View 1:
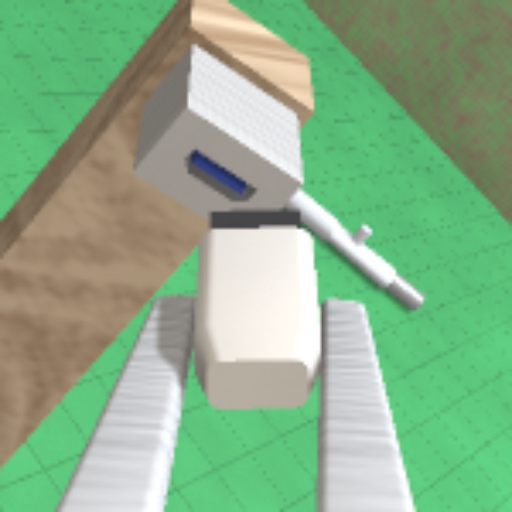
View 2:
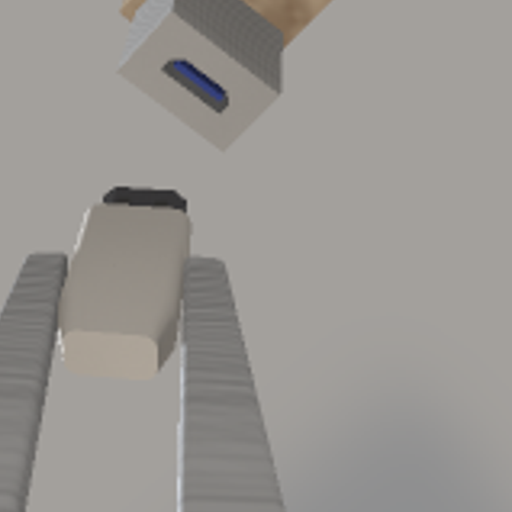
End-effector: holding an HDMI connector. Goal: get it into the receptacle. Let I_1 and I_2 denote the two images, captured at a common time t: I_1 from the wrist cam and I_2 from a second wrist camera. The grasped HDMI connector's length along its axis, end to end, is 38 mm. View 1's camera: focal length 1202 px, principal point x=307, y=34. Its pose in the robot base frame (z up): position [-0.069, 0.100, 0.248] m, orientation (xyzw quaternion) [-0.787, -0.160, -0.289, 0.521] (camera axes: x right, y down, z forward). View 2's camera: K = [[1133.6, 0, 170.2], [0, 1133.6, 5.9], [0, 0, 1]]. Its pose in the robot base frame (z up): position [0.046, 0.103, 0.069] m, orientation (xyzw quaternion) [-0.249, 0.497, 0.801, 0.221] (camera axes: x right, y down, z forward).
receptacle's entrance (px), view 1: x=218, y=178
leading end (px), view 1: x=255, y=221
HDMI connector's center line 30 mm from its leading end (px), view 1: x=257, y=343
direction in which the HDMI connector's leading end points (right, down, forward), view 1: [-0.05, -0.41, 0.91]
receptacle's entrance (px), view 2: x=198, y=83
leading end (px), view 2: x=145, y=199
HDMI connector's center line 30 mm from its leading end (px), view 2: x=119, y=315
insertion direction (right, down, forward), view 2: [0.11, -0.41, 0.91]
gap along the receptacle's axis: 27.0 mm
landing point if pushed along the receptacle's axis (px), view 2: x=163, y=119
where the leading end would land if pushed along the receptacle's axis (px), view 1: x=253, y=138

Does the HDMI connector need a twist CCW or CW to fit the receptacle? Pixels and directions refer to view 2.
It needs a 38° twist CW.

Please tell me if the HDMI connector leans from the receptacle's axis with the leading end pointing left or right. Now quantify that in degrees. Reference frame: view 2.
0°

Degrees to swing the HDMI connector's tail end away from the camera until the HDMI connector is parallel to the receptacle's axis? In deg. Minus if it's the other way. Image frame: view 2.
0

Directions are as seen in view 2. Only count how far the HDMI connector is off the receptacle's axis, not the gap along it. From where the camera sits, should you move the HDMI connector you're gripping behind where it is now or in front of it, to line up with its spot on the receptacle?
In front
